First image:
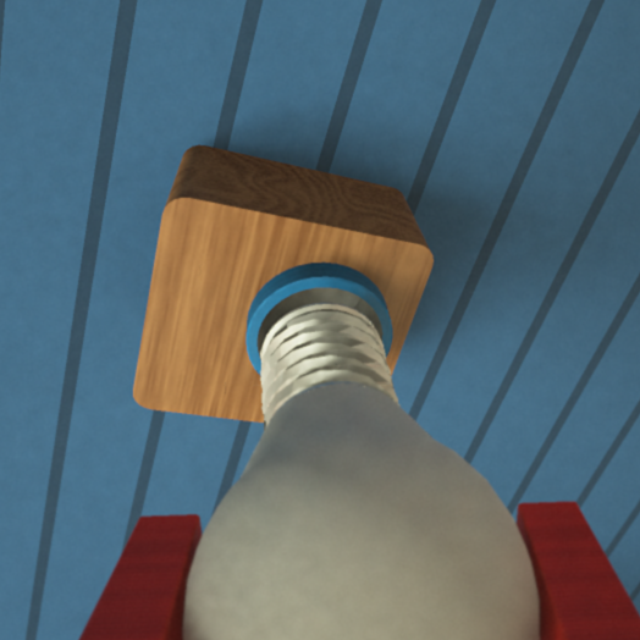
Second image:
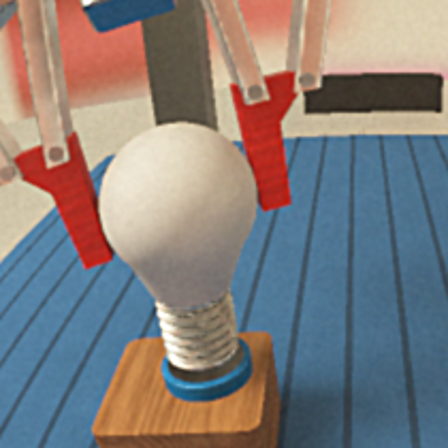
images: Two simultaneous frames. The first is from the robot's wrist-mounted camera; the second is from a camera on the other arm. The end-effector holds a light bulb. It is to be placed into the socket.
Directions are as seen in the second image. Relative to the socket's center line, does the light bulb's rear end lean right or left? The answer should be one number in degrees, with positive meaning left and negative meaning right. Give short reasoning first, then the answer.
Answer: Leading end at [203, 348]
50 mm back along its center line: [180, 218]
If it were straight, that would be at [176, 217]
The difference has a component of 4.0 px right
At about 3.28 px/mm, that's 4.0 / 3.28 = 1.2 mm
Its rear end leans asin(1.2 / 50) = 1° that way, so its leading end points left
Answer: -1
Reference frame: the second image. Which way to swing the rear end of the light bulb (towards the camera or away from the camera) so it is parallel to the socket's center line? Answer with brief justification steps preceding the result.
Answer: If it were straight, the light bulb would be seen about 56° from end-on
It's seen about 54° from end-on
Its rear end leans 56 - 54 = 2° towards the camera, so its leading end points away from the camera
Answer: Away
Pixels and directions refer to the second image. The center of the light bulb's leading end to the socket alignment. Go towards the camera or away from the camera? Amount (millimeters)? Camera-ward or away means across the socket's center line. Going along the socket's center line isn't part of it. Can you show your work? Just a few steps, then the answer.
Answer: The second image: leading end at [203, 348], socket at [205, 358]
The first image: leading end at [321, 348], socket at [320, 341]
Let g be the gap along the axis, d the offset away from the second image's camera, and s the offset to the right in the second image
s ≈ -0.1 mm
In the second image it looks 3.3 mm out along the axis: 0.82 g + 0.57 d = 3.3
In the first image it looks 1.6 mm out along the axis: 0.59 g - 0.8 d + 0.04 s = 1.6
Solving: g = 3.6 mm, d = 0.6 mm
Answer: Towards, 0.6 mm
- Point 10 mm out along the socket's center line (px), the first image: [324, 370]
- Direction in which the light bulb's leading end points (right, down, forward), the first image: [-0.16, -0.48, 0.86]
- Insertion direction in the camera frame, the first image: [-0.14, -0.45, 0.88]
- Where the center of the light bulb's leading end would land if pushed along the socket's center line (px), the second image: [204, 357]
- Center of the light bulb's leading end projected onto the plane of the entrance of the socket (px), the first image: [320, 338]
